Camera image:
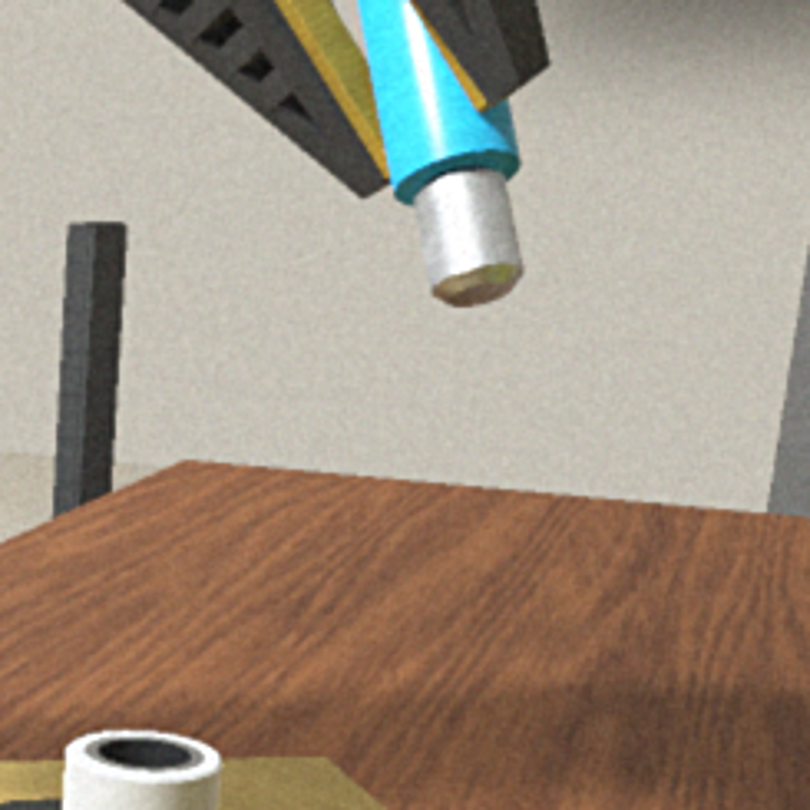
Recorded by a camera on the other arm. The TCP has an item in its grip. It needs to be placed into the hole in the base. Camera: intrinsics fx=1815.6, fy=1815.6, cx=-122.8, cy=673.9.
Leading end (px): [479, 295]
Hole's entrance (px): [144, 753]
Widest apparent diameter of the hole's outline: 95 px
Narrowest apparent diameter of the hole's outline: 29 px
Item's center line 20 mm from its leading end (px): [447, 130]
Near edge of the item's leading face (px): [479, 284]
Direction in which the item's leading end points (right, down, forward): [0.12, 0.98, -0.18]
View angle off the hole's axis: 72°
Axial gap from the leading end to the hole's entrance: 0.0498 m
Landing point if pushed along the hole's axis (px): [431, 721]
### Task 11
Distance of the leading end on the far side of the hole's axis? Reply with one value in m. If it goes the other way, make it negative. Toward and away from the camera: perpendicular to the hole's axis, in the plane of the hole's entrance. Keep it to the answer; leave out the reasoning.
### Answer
0.0237
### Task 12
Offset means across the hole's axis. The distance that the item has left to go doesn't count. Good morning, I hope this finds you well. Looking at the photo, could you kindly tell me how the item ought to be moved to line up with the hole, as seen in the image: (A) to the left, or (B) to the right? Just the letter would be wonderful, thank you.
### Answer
A
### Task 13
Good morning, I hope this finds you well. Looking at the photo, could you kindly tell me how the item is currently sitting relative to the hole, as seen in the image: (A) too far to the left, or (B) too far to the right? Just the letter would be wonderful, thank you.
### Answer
B
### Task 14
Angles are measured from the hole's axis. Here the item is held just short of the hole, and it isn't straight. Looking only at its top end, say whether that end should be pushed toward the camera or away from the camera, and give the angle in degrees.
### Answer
Toward the camera, 24°
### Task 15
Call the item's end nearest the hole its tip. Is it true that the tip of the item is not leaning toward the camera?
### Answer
No
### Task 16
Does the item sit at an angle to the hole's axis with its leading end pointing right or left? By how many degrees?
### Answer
14° right
